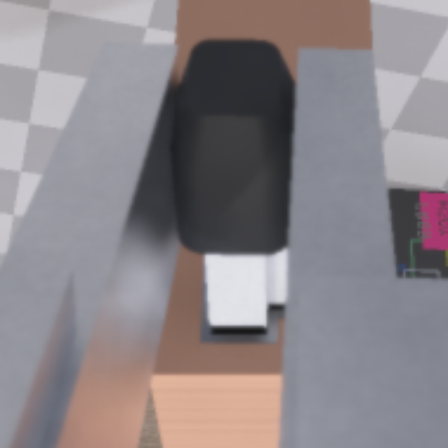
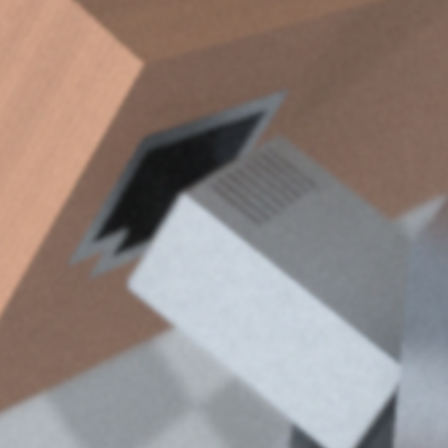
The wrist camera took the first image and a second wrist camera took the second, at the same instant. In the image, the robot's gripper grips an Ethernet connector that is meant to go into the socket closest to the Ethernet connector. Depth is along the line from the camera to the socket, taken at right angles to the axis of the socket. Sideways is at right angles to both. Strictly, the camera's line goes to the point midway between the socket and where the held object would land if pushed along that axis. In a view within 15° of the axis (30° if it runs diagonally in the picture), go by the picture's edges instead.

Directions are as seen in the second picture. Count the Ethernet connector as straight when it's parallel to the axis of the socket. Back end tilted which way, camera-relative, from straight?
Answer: Away from the camera.

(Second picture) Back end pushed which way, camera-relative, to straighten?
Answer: Toward the camera.

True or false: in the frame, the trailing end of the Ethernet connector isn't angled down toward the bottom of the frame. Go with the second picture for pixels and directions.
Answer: True
